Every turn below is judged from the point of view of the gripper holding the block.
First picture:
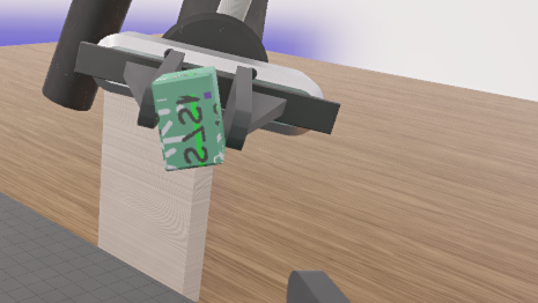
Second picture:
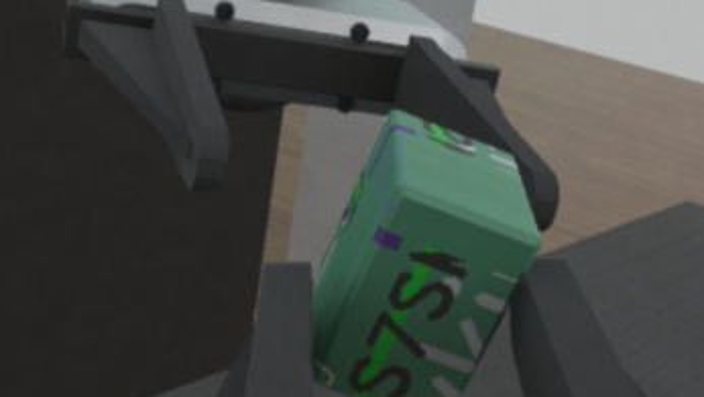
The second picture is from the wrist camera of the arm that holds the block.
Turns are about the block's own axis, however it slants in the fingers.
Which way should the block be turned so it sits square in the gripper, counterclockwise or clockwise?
counterclockwise
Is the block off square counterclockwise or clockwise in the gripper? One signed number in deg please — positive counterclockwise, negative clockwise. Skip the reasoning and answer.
-23
